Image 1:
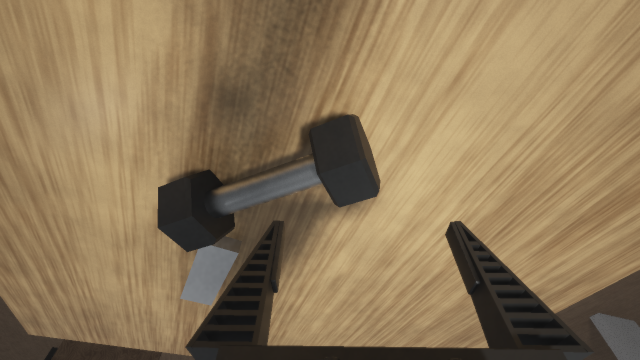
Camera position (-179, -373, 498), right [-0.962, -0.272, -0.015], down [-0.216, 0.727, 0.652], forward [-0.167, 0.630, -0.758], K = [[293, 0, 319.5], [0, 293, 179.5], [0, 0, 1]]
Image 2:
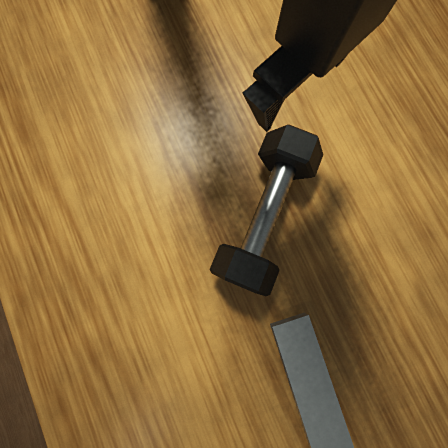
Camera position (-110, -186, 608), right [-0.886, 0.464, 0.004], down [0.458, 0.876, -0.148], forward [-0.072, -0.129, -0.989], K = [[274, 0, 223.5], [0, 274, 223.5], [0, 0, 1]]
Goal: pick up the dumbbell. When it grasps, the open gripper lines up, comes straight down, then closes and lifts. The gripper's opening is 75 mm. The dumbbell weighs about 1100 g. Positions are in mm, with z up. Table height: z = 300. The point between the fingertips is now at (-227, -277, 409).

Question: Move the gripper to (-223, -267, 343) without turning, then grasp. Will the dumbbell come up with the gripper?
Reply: No.

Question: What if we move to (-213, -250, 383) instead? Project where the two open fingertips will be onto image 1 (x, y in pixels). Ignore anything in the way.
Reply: (257, 217) and (386, 217)

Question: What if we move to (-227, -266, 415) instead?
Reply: (278, 252) and (438, 253)

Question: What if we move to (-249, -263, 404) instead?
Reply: (323, 246) and (468, 247)

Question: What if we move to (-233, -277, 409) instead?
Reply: (298, 229) and (459, 230)
